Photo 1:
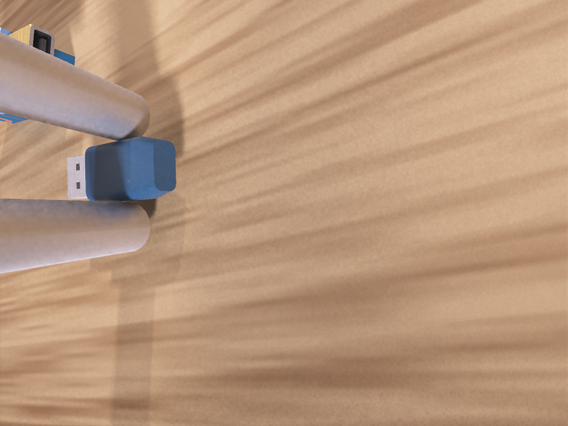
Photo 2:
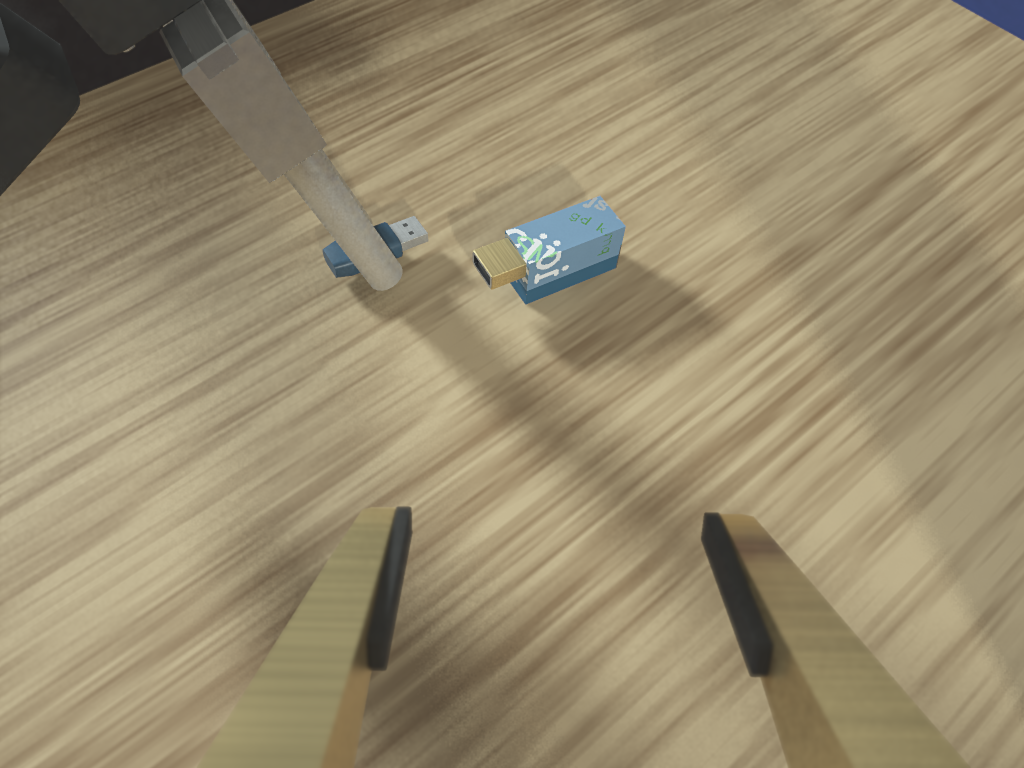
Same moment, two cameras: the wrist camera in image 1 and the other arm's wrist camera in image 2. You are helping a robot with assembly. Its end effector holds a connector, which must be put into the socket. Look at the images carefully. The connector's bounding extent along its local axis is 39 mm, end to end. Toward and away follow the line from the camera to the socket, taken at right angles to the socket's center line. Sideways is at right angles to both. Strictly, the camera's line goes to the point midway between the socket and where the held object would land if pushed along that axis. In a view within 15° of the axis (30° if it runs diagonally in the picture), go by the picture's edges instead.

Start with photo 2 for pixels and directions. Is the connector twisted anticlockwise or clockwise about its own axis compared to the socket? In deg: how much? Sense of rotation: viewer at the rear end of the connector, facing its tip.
Anticlockwise, 5 degrees
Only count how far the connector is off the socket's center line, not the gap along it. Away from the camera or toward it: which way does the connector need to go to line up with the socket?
toward
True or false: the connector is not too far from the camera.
False
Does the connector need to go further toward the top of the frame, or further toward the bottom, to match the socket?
Further toward the bottom
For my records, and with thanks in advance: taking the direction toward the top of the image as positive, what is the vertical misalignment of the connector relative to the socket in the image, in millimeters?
+22.8 mm
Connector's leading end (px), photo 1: [74, 178]
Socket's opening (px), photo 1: [41, 52]
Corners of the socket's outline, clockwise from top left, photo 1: [34, 28], [51, 36], [48, 76], [30, 70]
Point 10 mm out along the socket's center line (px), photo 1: [59, 45]
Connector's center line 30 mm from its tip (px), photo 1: [140, 169]
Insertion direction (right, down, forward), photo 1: [-0.83, 0.02, 0.55]
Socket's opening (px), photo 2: [482, 270]
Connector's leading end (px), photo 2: [421, 228]
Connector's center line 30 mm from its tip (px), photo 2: [352, 254]
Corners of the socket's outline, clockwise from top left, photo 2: [474, 254], [490, 277], [489, 286], [474, 263]
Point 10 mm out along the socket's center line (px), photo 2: [457, 279]
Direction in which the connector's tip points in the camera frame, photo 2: [0.86, -0.40, 0.31]
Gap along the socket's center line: 7.4 mm
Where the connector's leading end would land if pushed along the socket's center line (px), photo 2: [438, 222]
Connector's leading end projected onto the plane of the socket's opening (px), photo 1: [60, 179]
